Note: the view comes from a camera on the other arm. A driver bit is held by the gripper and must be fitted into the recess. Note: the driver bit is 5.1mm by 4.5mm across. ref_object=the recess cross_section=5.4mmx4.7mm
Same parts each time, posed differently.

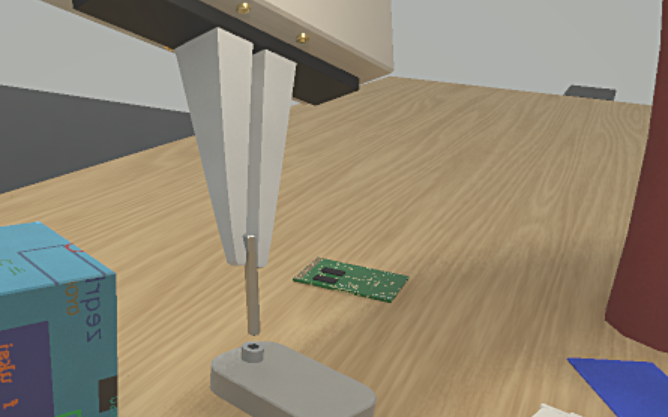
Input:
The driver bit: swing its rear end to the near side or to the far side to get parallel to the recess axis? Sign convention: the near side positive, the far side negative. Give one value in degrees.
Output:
-2.8
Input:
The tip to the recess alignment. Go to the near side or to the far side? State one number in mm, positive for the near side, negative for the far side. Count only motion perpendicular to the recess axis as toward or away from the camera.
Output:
-0.1
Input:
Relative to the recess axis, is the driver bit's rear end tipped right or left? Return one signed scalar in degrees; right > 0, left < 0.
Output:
-7.3
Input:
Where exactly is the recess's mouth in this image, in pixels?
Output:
(253,346)

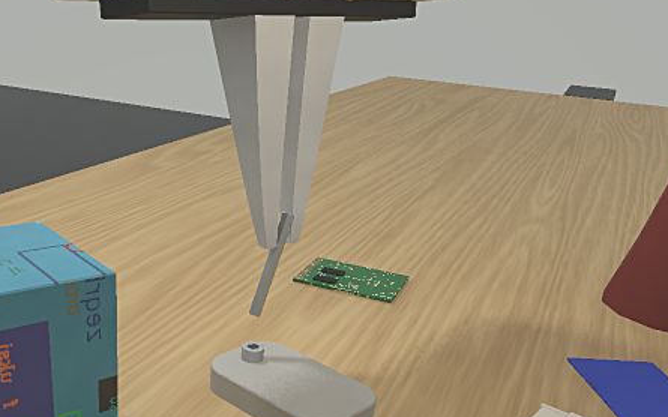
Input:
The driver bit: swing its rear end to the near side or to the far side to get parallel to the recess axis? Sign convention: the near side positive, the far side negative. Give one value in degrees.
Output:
14.2
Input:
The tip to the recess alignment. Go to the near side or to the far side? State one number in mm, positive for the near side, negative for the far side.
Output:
3.5
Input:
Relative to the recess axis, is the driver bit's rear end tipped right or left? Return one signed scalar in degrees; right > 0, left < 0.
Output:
13.4
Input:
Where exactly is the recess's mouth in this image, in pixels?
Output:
(253,346)

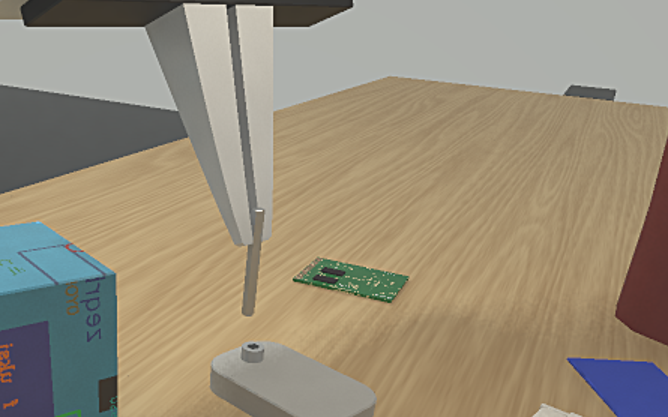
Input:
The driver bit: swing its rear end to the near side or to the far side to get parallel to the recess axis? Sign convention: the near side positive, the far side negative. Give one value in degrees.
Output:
1.3
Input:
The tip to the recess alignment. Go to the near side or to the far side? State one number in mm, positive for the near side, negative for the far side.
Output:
-2.7
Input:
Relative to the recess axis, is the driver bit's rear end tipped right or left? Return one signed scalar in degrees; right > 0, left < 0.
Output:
0.7
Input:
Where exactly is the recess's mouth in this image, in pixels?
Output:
(253,346)

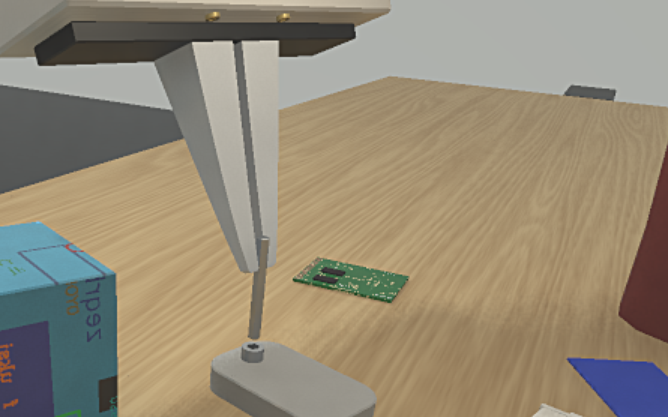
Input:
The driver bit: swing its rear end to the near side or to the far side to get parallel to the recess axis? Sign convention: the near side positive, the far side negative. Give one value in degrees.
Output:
0.0
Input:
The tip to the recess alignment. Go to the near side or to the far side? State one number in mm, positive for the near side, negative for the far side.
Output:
0.0
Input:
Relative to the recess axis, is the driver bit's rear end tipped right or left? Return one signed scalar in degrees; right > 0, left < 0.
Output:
0.0
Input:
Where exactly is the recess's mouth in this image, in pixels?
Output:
(253,346)

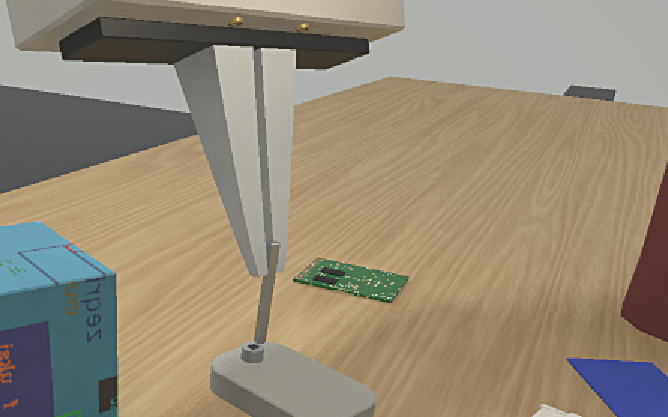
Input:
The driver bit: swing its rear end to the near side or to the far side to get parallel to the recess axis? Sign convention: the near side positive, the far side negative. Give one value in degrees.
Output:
2.0
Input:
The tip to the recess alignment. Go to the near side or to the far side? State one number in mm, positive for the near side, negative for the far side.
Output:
0.6
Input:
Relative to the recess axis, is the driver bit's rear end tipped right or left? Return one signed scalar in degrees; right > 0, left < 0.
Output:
2.4
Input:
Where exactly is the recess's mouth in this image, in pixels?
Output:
(253,346)
